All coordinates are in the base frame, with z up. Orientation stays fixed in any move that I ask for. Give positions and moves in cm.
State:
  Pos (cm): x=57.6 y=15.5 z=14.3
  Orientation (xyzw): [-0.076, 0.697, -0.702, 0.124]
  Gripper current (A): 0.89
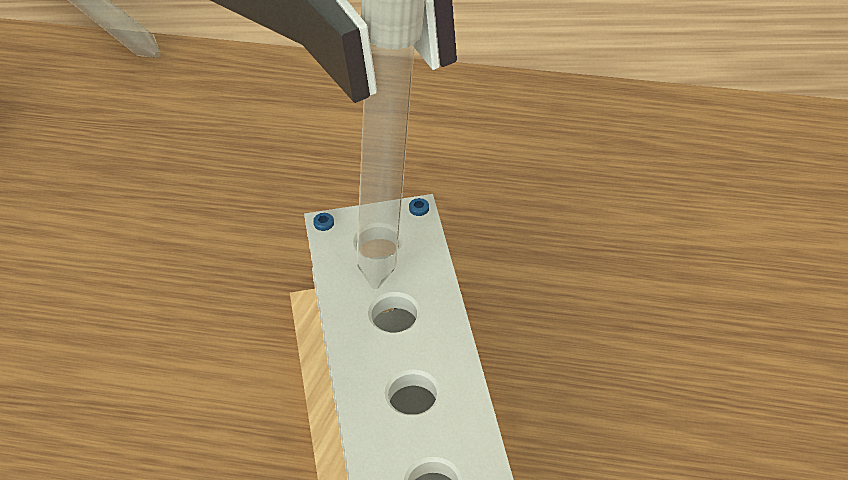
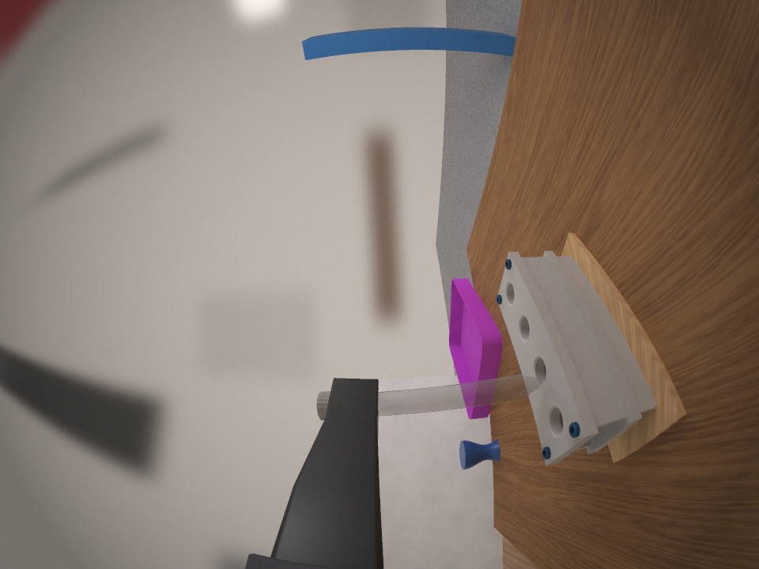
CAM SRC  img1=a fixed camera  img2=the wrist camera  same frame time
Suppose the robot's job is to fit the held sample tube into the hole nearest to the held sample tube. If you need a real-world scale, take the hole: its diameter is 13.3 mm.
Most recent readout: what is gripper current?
0.89 A
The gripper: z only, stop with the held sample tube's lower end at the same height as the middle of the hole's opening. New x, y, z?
x=57.6 y=15.5 z=14.0
